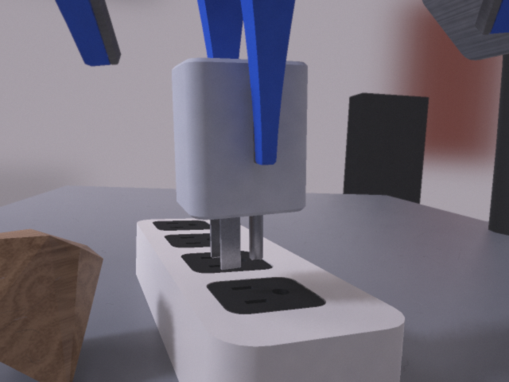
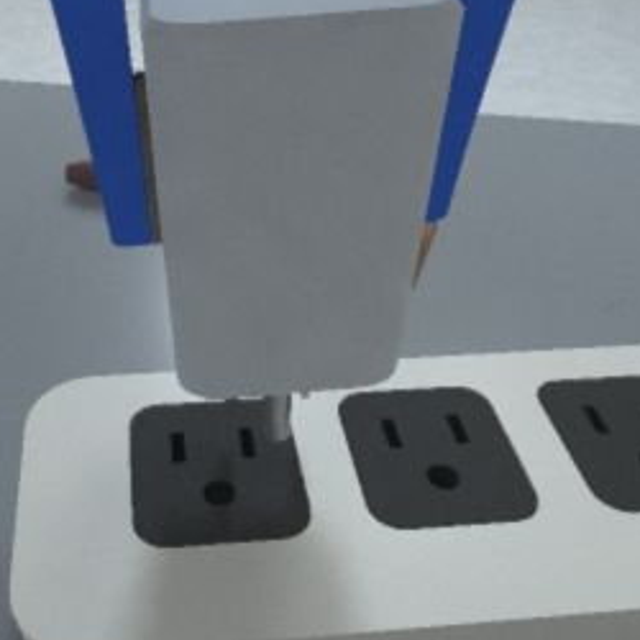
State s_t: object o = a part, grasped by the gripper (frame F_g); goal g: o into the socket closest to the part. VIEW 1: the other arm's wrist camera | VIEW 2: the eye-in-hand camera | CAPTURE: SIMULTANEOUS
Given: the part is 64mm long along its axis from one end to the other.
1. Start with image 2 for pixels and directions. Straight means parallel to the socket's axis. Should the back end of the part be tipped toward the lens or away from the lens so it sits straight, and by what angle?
Toward the lens, 4°

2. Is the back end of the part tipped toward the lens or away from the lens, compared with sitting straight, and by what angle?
Away from the lens, 4°

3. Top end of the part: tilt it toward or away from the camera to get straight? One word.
toward

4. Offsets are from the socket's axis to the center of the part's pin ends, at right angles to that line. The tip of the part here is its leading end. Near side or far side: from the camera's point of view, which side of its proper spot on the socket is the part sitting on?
Far side

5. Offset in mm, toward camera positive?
-6.8 mm

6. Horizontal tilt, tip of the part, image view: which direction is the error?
Right

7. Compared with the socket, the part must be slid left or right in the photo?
Left

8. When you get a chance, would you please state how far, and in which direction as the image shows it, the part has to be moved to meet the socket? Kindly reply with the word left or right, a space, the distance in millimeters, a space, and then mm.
left 9.0 mm
